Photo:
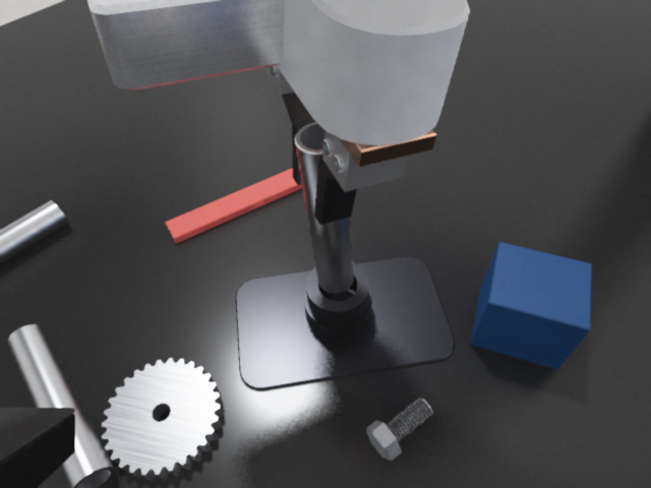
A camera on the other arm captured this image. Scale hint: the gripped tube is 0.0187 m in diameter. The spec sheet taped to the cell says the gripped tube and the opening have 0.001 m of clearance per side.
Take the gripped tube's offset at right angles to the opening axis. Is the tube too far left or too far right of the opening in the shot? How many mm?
Left, 1.0 mm
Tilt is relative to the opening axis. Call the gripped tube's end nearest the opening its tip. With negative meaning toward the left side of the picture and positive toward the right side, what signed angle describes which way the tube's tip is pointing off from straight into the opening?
+3.0°
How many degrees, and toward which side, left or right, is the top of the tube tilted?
3.0 degrees, left
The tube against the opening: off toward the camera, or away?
away
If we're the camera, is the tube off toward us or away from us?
away from us
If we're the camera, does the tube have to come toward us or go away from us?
toward us
